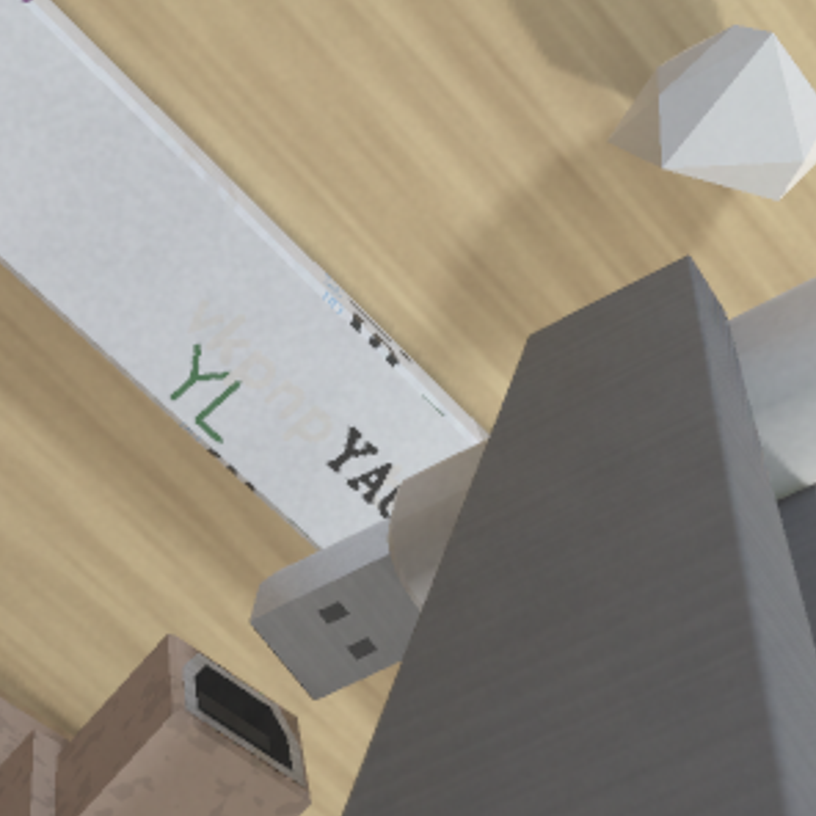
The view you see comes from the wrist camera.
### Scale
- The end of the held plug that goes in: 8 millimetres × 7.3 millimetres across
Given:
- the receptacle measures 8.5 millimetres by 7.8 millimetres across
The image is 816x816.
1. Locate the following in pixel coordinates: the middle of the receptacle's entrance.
(241, 713)

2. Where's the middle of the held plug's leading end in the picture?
(287, 631)

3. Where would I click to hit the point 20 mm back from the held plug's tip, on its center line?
(528, 516)

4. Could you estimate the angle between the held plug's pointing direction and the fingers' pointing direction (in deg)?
90

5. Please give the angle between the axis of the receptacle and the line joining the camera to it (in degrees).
69

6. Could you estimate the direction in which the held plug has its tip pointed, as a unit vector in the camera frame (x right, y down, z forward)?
[-0.87, 0.41, 0.28]

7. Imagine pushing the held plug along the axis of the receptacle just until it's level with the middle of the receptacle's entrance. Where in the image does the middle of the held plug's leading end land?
(230, 693)

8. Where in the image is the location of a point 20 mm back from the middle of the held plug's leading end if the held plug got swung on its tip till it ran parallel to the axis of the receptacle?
(475, 427)

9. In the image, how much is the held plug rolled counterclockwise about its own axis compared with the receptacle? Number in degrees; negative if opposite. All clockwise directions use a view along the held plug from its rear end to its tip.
-2

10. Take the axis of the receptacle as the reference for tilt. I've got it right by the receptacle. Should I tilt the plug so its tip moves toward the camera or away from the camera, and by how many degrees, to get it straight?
Tip toward the camera, 10°

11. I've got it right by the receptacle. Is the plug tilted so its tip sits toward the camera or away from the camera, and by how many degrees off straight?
Tip away from the camera, 10°

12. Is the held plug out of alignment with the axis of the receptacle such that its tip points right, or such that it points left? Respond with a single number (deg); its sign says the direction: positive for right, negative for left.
-20

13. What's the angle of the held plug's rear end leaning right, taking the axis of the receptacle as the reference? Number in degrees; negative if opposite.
20

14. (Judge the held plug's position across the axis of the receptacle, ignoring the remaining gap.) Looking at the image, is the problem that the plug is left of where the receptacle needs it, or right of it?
It's left of it.

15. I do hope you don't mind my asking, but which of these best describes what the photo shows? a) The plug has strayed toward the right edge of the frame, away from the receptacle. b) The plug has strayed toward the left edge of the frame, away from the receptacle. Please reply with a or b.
b

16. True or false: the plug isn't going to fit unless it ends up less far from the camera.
True

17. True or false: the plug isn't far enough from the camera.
False
